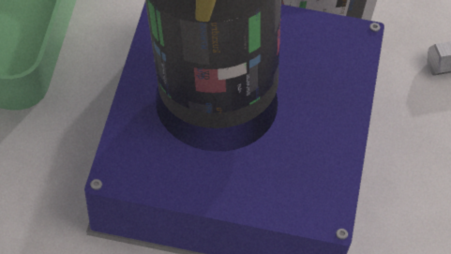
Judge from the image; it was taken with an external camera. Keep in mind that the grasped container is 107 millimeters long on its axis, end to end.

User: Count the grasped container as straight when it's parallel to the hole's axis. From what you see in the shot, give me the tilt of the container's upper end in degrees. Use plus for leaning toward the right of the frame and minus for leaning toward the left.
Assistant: -6°
